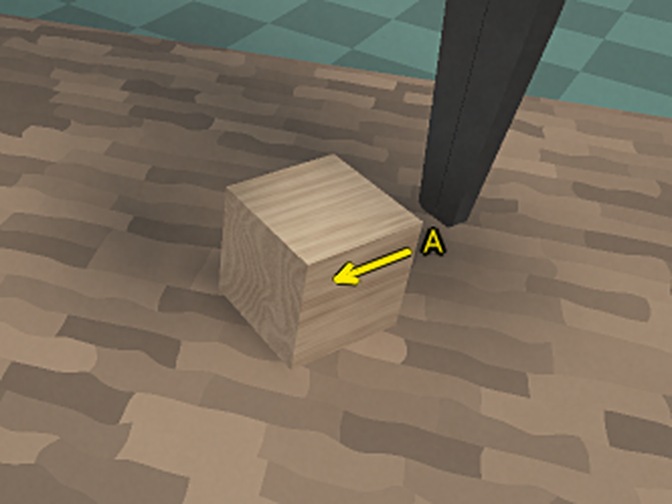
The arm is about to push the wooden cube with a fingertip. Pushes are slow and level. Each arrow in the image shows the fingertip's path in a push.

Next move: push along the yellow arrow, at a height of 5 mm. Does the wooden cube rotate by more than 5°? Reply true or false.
false
